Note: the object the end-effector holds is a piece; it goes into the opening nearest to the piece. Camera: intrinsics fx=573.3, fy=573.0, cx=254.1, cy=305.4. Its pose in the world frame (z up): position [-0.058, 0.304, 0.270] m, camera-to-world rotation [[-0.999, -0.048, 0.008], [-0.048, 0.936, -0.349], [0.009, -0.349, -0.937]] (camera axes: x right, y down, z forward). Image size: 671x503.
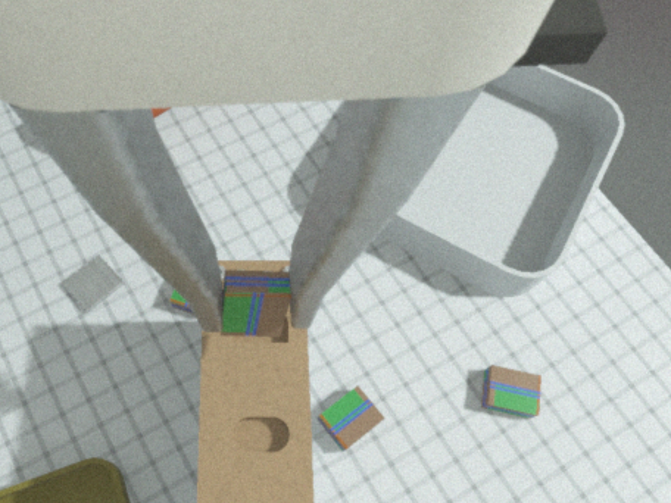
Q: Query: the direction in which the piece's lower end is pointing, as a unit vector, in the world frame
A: [0.09, 0.25, -0.96]
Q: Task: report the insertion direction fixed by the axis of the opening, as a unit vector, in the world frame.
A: [0.00, 0.00, -1.00]
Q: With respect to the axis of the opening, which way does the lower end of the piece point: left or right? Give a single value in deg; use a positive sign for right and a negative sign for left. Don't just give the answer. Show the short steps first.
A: Lower end at (249, 325)
20 mm back along its center line: (256, 288)
If it were straight, that would be at (249, 303)
The difference has a component of 6.4 px right
At about 3.42 px/mm, that's 6.4 / 3.42 = 1.9 mm
Its tail end leans asin(1.9 / 20) = 5° that way, so its lower end points left
So: -5
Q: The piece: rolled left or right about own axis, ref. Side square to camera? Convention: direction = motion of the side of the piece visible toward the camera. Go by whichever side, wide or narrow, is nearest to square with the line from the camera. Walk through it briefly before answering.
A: Across its lower end, its midline runs from (221, 325) to (277, 326)
Square to the camera, that would run from (221, 320) to (277, 330)
So it's rolled about 12° right
So: Right
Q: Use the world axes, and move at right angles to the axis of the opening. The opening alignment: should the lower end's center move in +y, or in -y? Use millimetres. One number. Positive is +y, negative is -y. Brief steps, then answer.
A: Move right ≈ 3.6 mm, along [-1.00, -0.02, 0.00]
Move away from the camera ≈ 5.4 mm, along [0.02, -1.00, 0.00]
y: 3.6 × -0.02 + 5.4 × -1.0 = -5.5 mm
So: -5.5
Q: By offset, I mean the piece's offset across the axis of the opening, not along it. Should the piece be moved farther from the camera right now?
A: Yes
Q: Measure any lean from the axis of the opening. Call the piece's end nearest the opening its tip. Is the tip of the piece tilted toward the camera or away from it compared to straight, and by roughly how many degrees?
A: Toward the camera, 15°
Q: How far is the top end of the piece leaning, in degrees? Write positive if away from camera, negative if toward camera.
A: +15°
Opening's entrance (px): (260, 329)
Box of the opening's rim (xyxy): [232, 317, 288, 342]
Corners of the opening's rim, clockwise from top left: (232, 317), (287, 317), (288, 342), (232, 342)
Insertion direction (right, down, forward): [-0.01, 0.35, 0.94]
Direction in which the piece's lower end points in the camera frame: [-0.11, 0.57, 0.82]
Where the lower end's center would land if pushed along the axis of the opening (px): (249, 344)
